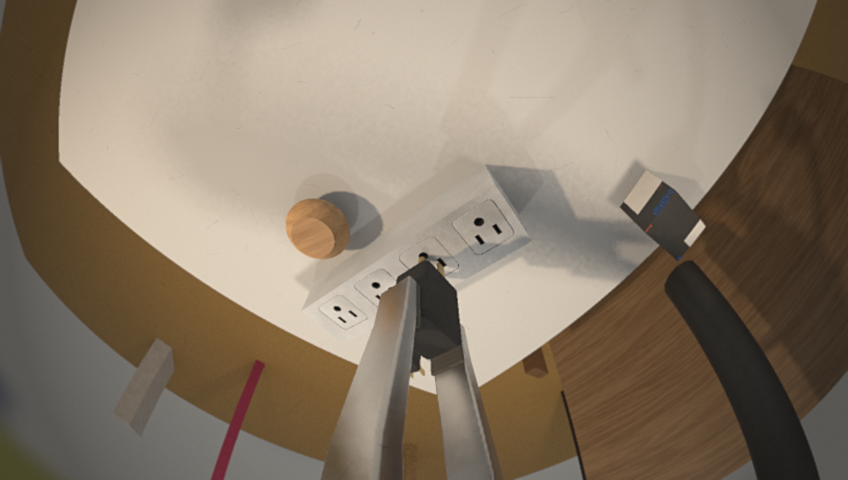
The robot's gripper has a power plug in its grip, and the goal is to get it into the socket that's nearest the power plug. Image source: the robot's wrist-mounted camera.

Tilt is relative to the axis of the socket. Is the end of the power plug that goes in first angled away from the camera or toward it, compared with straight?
away
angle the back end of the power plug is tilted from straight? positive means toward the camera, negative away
+3°
